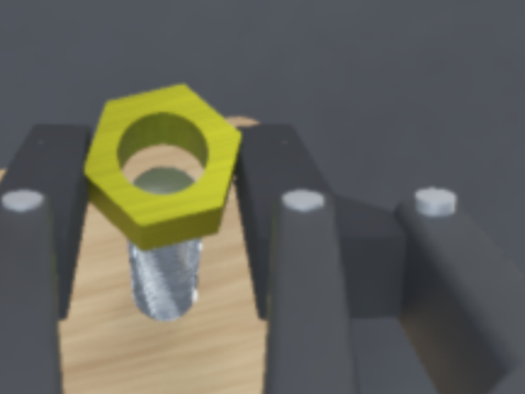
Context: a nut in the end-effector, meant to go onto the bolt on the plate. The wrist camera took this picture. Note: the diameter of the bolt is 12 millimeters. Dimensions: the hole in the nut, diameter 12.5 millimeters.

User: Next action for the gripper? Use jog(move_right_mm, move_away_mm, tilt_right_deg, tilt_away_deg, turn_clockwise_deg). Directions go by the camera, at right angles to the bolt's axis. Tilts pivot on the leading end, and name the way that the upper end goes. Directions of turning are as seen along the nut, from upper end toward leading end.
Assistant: jog(0.2, -1.0, 0, 0, 0)

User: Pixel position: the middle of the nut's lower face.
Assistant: (162, 183)

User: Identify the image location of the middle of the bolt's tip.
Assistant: (164, 200)

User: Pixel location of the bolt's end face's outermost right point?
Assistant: (203, 200)

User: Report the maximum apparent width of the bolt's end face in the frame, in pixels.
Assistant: 78

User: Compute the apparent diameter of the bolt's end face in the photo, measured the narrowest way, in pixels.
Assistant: 71

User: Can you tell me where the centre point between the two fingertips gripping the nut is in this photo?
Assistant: (162, 157)

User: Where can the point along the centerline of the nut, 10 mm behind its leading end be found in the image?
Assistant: (162, 153)

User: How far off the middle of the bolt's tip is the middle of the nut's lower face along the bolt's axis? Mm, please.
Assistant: 4 mm

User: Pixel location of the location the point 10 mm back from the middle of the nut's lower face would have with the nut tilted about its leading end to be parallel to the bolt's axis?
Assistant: (162, 153)

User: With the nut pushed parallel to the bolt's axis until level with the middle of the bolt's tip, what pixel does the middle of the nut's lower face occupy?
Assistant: (162, 194)
